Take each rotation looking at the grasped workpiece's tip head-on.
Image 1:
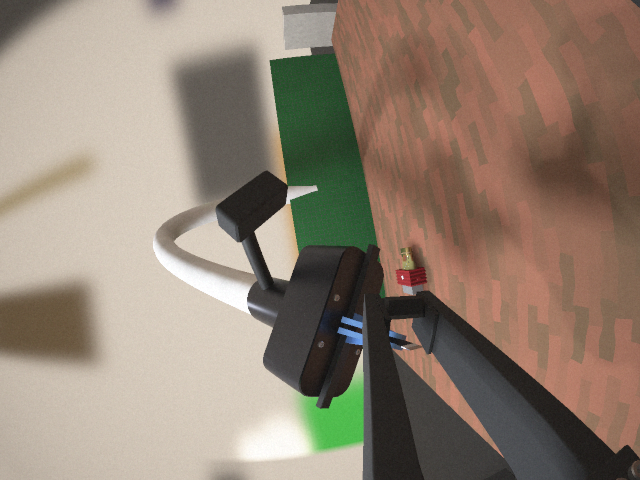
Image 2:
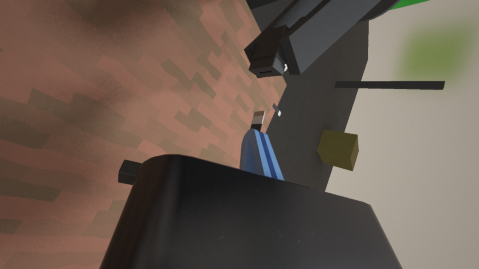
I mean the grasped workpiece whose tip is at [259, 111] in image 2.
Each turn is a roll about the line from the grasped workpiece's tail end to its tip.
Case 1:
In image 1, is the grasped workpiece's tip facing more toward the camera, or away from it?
Toward

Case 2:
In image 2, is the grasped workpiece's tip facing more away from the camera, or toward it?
Away

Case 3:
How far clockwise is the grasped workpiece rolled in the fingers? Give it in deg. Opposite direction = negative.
-24
